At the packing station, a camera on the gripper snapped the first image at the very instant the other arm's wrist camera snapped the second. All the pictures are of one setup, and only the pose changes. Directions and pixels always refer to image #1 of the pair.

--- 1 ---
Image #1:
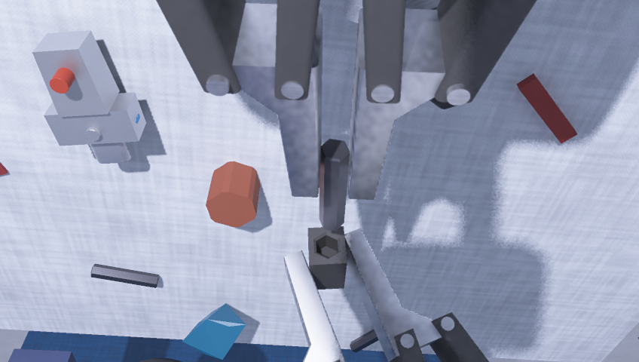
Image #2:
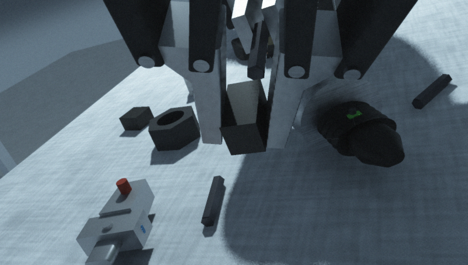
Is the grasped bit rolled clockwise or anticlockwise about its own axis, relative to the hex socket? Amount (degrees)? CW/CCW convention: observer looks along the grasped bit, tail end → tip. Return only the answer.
anticlockwise, 15°
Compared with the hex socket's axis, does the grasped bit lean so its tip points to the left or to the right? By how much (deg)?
0°
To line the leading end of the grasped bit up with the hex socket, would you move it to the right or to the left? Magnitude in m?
left, 0.0012 m
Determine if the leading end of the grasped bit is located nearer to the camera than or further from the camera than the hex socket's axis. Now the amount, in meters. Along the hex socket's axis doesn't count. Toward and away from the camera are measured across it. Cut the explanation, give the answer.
further, 0.0013 m

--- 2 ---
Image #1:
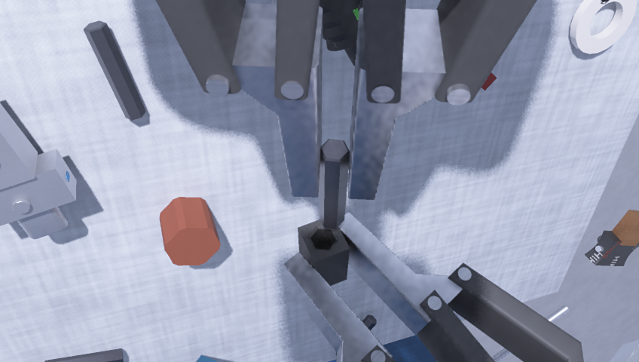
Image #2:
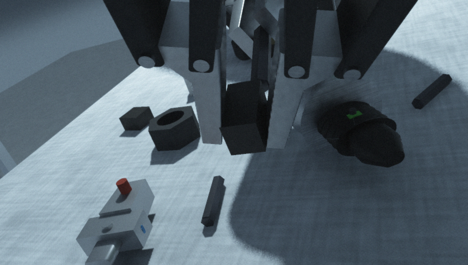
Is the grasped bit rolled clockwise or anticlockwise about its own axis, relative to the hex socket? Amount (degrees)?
clockwise, 3°
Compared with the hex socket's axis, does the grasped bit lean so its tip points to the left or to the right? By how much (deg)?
0°
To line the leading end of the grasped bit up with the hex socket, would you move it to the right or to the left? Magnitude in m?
left, 0.0026 m
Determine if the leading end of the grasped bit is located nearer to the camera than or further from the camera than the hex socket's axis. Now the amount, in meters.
further, 0.0032 m

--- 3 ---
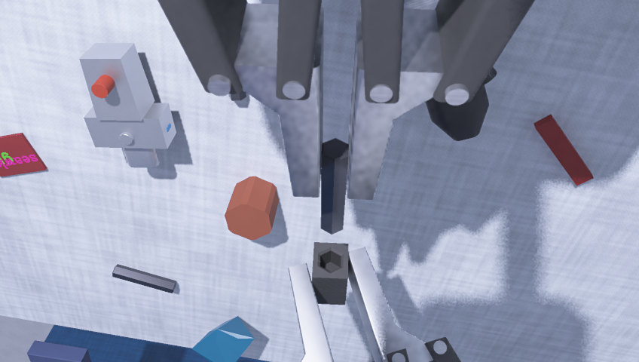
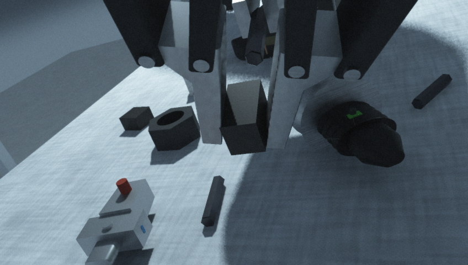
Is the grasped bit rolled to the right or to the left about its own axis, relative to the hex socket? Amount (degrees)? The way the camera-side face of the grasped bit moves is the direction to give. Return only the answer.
0°
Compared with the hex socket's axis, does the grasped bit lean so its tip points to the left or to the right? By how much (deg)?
0°
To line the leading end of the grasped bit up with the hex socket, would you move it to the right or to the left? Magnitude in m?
0.0000 m
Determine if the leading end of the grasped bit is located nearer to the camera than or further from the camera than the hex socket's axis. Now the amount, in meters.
0.0000 m

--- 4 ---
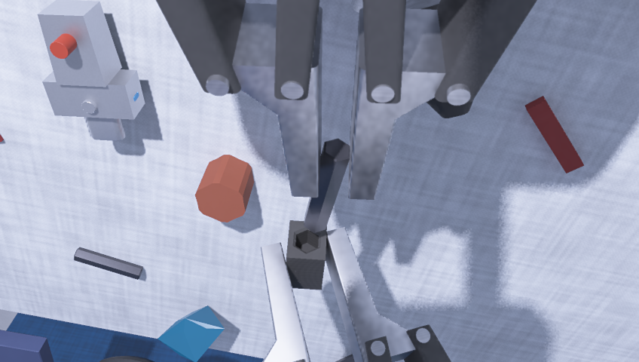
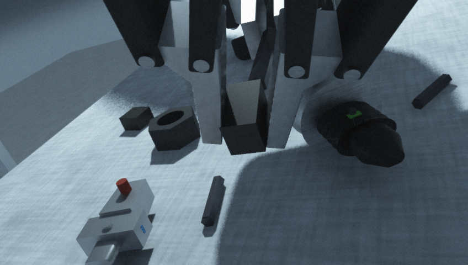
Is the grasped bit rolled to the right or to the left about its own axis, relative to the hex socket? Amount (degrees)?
left, 2°
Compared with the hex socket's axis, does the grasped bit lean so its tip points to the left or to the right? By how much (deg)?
left, 6°
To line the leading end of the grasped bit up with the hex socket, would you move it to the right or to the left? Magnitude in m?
left, 0.0022 m
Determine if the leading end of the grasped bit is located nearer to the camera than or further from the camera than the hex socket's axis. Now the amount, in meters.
further, 0.0020 m
